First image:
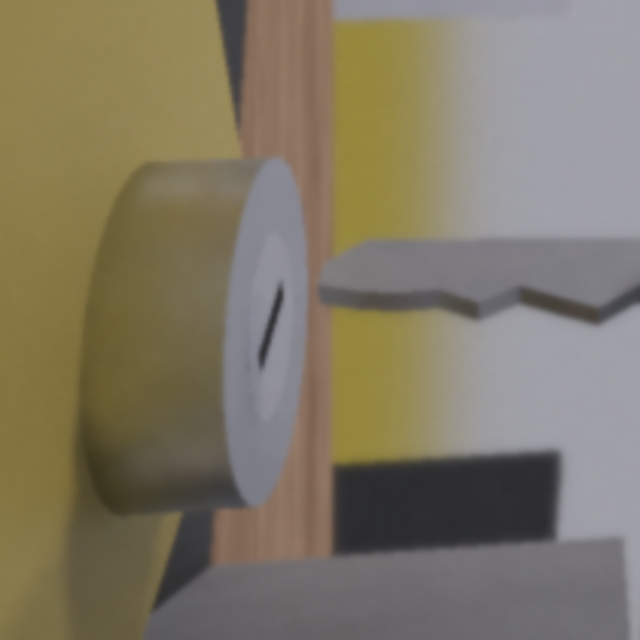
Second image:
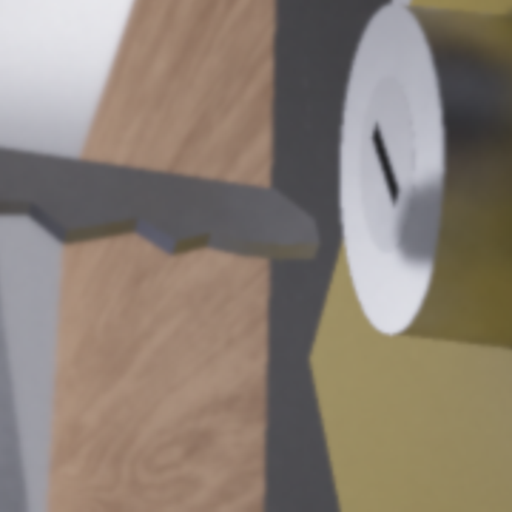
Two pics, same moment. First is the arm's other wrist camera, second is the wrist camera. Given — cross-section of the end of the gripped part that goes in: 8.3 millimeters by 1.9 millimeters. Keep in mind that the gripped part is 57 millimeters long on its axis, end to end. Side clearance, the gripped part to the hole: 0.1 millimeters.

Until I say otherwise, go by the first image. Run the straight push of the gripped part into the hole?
Not yet. Tilt the gripped part's tail end 2° toward the top of the picture, pivoting on its leading end. Twist it 3° anticlockwise, as seen from its tail end. Move the gripped part 3.0 mm toward the bottom of the picture and 6.6 mm further from the camera. Then guide it straight in.
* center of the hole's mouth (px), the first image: [270, 325]
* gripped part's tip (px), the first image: [320, 283]
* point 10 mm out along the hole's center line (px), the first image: [399, 319]
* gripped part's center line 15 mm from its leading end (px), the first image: [520, 282]
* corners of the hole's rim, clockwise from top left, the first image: [280, 277], [283, 297], [260, 376], [257, 356]
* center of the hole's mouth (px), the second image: [385, 163]
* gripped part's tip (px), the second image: [314, 238]
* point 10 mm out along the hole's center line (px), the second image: [263, 149]
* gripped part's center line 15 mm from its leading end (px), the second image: [136, 211]
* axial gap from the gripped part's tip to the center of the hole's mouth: 5.0 mm
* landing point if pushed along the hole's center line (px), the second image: [375, 246]
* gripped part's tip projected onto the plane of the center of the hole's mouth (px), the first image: [252, 286]
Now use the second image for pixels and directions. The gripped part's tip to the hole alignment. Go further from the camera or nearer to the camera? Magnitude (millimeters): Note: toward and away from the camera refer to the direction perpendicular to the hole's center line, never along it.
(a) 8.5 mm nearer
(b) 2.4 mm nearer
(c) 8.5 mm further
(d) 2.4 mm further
b
